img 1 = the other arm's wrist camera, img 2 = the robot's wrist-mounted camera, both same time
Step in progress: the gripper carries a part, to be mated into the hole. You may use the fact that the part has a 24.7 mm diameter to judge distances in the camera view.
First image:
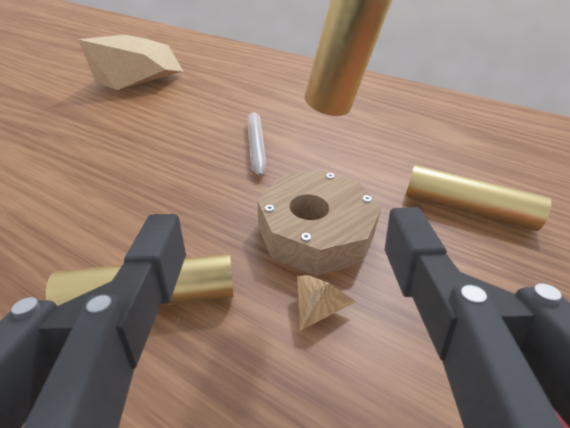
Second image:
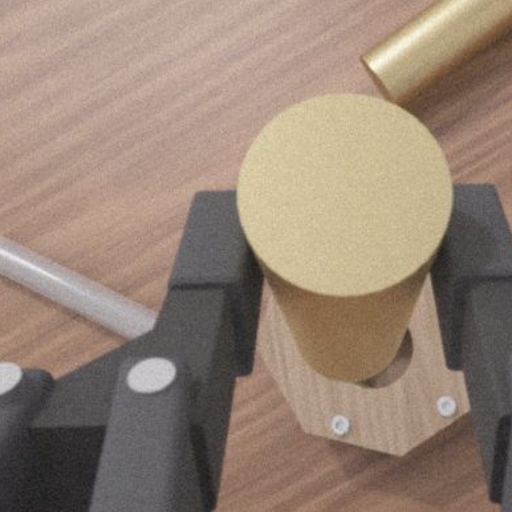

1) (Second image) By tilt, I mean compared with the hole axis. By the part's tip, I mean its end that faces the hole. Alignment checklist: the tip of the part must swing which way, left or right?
right
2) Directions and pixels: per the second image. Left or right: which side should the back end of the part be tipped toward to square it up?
Left
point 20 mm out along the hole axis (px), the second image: (361, 343)
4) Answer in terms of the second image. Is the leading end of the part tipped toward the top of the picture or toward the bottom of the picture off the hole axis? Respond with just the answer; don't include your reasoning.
down
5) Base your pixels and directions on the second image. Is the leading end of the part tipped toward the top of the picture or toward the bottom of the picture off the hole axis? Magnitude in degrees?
down, 5°
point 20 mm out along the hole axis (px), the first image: (311, 182)
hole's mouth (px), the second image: (372, 346)
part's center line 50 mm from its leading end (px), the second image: (346, 275)
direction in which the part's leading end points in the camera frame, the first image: [-0.20, 0.66, 0.72]
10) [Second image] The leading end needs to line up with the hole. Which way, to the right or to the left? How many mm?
left, 6.4 mm
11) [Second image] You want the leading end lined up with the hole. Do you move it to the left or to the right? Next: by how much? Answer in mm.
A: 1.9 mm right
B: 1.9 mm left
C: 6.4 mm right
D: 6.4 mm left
D
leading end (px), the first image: (327, 101)
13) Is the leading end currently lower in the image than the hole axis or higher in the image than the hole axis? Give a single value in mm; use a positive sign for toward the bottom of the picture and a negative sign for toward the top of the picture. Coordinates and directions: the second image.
-0.2
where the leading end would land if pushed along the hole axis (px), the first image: (315, 212)
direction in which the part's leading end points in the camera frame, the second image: [0.01, 0.33, 0.94]
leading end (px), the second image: (348, 327)
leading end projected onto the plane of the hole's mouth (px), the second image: (392, 346)
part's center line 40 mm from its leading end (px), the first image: (354, 20)
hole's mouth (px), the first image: (309, 206)
